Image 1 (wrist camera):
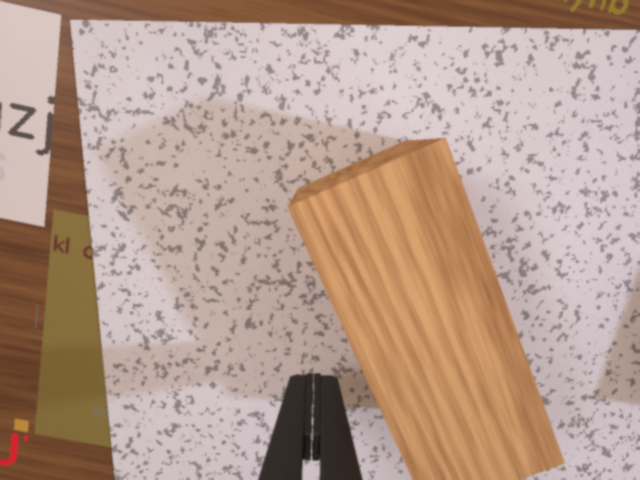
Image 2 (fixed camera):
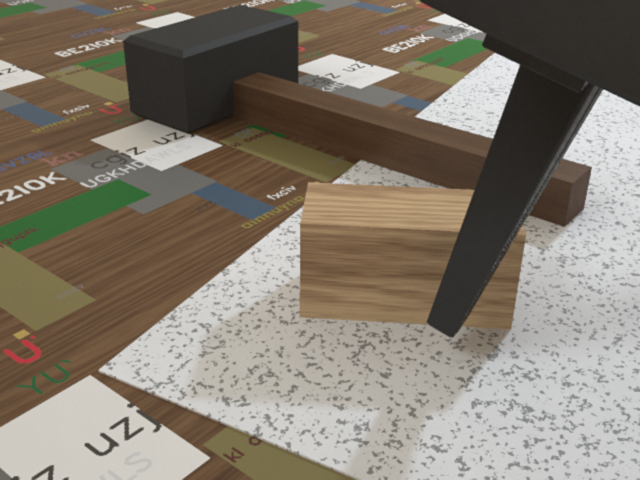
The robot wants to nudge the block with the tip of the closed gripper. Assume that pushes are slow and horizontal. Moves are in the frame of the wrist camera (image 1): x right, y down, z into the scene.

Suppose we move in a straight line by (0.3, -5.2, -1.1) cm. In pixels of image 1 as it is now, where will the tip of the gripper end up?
(324, 201)

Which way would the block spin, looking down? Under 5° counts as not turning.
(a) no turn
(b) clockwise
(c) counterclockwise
b
